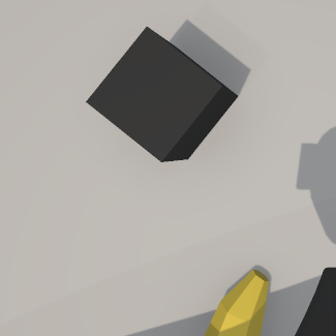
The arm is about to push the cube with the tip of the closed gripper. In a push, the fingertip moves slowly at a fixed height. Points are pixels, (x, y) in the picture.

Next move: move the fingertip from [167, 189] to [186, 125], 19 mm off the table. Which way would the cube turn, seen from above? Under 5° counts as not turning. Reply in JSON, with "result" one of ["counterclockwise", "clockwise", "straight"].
{"result": "counterclockwise"}
